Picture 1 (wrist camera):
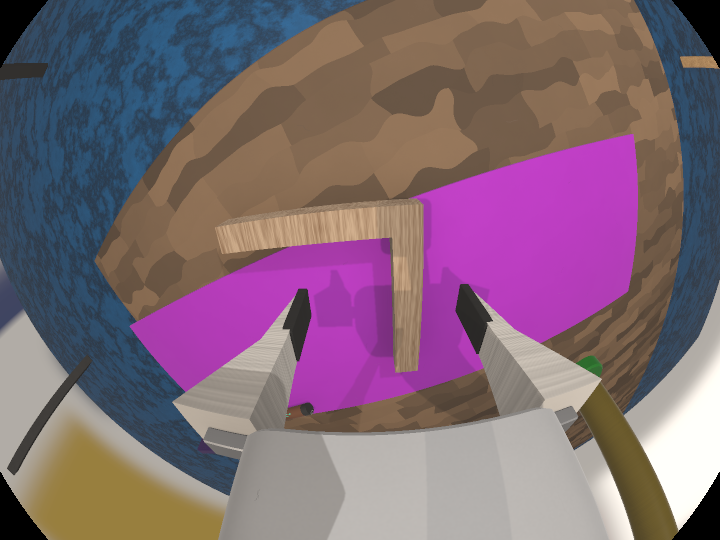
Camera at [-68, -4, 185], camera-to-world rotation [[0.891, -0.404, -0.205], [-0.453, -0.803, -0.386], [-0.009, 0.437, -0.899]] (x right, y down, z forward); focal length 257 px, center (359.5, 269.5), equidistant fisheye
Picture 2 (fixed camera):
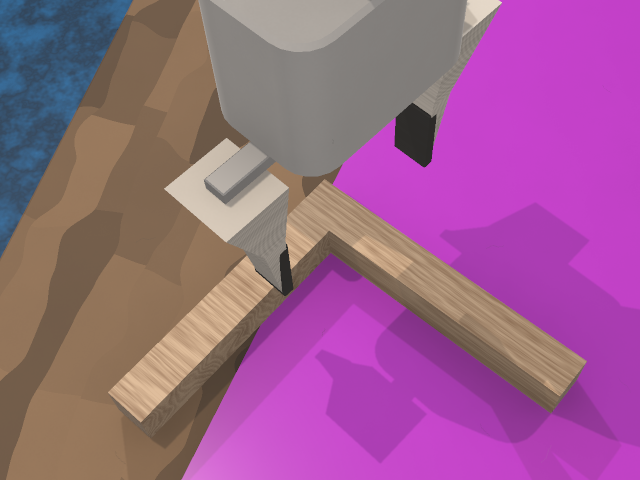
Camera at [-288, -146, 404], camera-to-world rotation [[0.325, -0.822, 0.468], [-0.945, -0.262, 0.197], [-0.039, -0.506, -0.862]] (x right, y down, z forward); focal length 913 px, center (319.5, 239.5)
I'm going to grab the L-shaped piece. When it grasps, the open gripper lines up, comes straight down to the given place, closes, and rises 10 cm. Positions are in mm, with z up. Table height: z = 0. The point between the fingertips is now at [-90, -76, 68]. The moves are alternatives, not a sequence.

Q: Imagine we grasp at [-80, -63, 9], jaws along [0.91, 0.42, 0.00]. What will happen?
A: It's held firmly, and lifts cleanly.

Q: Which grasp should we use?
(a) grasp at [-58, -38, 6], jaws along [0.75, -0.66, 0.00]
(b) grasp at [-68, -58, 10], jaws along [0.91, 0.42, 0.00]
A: (b)

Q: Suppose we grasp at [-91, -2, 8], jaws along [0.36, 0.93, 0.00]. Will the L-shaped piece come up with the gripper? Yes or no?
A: No

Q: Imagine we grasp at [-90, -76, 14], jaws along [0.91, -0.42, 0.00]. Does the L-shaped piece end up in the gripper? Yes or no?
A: Yes

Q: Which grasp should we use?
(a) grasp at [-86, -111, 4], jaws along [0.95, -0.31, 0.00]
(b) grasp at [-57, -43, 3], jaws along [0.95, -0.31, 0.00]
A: (a)

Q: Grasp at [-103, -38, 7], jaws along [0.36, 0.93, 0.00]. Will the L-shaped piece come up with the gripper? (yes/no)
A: yes

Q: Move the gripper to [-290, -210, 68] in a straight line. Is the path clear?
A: Yes.

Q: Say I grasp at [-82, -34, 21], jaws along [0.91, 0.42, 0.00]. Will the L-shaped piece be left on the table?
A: Yes.

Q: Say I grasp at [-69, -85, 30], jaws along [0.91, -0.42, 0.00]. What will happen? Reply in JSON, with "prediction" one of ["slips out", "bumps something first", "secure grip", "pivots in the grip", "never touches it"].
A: {"prediction": "never touches it"}

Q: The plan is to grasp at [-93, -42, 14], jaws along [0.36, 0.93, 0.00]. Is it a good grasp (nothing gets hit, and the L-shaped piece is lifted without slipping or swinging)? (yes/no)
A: yes

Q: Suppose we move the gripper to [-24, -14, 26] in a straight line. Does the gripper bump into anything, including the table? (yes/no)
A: no
